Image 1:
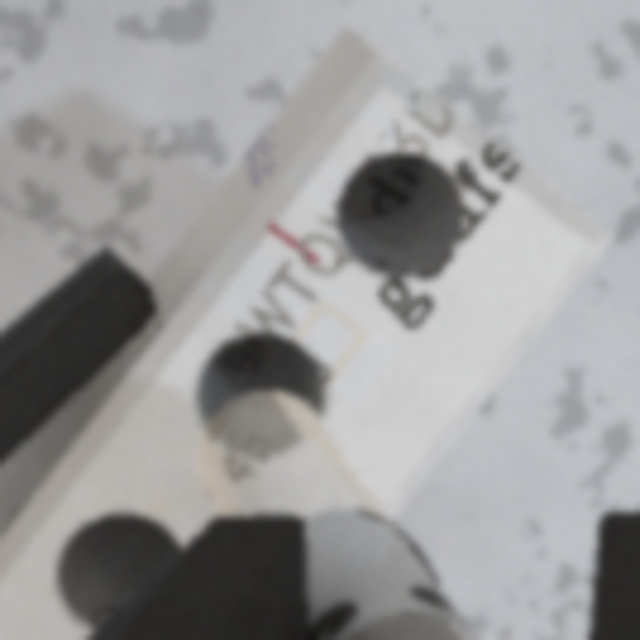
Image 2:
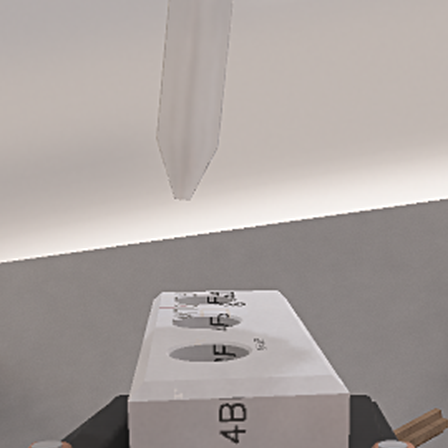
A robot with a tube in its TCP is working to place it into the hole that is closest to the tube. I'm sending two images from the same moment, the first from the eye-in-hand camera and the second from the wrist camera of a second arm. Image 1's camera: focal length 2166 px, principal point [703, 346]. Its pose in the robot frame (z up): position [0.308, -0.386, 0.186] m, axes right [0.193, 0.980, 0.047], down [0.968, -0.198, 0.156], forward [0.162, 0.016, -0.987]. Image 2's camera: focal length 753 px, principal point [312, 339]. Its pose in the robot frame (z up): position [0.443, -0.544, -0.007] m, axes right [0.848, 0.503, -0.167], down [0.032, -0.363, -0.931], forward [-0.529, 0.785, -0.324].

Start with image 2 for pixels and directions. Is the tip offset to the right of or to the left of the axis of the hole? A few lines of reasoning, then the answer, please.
Tip at [182, 199], hole at [206, 320]
Gap along the axis ≈ 24.6 mm
Pushed straight in, it lands at [185, 320]
Its miss has a component of 20.9 px to the left
Scale that way ≈ 4.88 px/mm
Offset = 20.9 / 4.88 = 4.3 mm
Final answer: left
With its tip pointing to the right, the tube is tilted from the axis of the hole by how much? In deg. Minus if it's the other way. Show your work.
Tip at [182, 199]
30 mm back along its center line: [197, 42]
If it were straight, that would be at [177, 39]
The difference has a component of 20.0 px to the right
At about 5.29 px/mm, that's 20.0 / 5.29 = 3.8 mm
Its rear end leans asin(3.8 / 30) = 7° that way, so its tip points to the left
Final answer: -7
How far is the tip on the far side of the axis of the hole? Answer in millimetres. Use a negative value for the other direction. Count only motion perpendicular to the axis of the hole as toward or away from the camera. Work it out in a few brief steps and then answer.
Image 2: tip at [182, 199], hole at [206, 320]
Image 1: tip at [244, 421], hole at [261, 395]
Let g be the gap along the axis, d the offset away from image 2's camera, and s the offset to the right in image 2
s ≈ -4.3 mm
In image 2 it looks 24.3 mm out along the axis: 0.98 g + 0.21 d = 24.3
In image 1 it looks -2.1 mm across the axis (right is positive): 0.73 d + 0.69 s = -2.1
Solving: g = 24.5 mm, d = 1.2 mm
Final answer: 1.2
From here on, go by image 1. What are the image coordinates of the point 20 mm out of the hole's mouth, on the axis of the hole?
[270, 442]
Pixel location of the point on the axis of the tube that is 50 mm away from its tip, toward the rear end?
[351, 602]
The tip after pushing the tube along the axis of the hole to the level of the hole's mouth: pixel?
[236, 364]
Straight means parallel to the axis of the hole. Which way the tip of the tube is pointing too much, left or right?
It points too much to the left.
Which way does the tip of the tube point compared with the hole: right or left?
Left
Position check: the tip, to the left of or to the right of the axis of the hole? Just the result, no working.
left
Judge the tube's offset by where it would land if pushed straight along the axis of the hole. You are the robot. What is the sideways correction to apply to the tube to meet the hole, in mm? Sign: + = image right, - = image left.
+2.6 mm
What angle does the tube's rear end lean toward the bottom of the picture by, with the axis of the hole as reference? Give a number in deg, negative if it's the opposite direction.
3
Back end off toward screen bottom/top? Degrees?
Toward screen bottom, 3°
